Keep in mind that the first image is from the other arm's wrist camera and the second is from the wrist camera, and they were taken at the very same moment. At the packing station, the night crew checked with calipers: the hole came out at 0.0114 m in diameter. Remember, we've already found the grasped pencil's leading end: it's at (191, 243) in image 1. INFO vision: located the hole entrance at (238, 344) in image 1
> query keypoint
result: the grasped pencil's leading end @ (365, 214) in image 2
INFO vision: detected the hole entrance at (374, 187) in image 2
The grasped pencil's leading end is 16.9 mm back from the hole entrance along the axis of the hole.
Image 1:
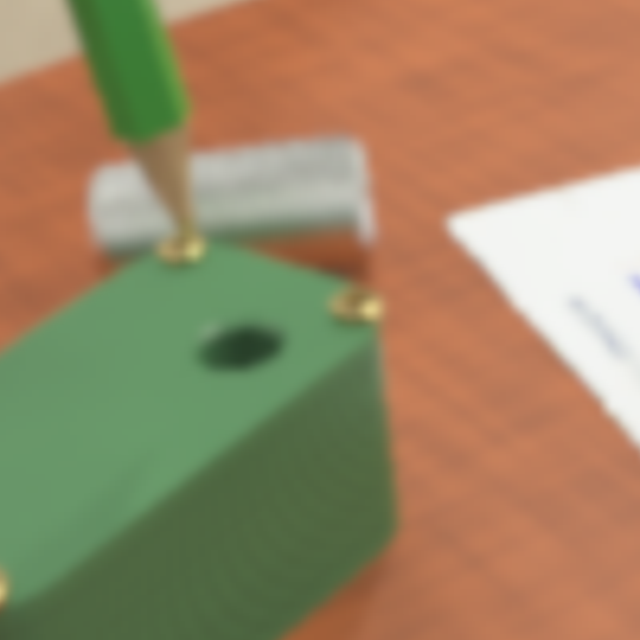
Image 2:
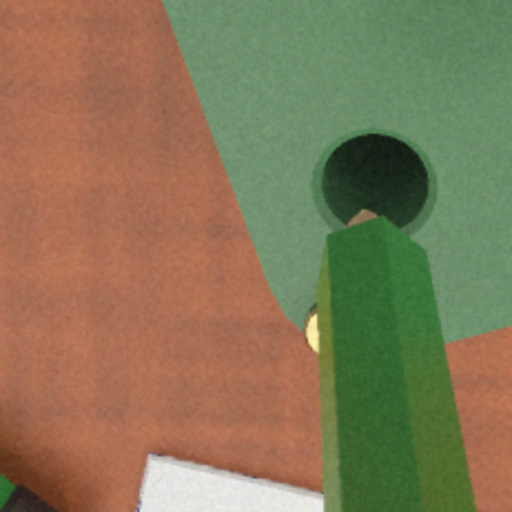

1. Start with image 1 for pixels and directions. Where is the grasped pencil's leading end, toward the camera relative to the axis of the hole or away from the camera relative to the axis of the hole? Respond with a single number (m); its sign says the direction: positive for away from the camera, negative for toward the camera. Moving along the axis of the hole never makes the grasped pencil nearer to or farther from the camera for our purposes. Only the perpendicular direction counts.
-0.0015

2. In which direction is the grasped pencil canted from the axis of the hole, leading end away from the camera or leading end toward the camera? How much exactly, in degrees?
Toward, 3.1 degrees

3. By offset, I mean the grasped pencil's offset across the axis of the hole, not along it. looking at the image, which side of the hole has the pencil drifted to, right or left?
left

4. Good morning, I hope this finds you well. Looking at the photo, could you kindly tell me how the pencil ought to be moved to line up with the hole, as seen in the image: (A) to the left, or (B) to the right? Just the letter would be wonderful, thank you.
B

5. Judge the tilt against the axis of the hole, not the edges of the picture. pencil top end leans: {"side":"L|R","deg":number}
{"side":"L","deg":7.8}

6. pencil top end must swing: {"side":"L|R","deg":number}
{"side":"R","deg":7.8}
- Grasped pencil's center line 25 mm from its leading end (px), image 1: (132, 66)
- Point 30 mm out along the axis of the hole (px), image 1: (205, 141)
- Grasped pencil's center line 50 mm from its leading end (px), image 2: (387, 411)
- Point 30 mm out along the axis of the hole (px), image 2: (352, 310)
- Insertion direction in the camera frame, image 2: [0.03, -0.35, 0.94]
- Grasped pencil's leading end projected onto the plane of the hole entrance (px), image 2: (376, 151)
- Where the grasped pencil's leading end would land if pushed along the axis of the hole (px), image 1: (210, 354)

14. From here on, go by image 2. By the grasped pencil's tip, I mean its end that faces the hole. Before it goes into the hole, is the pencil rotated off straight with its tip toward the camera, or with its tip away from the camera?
It's rotated with its tip away from the camera.

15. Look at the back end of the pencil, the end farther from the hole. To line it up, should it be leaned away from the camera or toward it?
Away
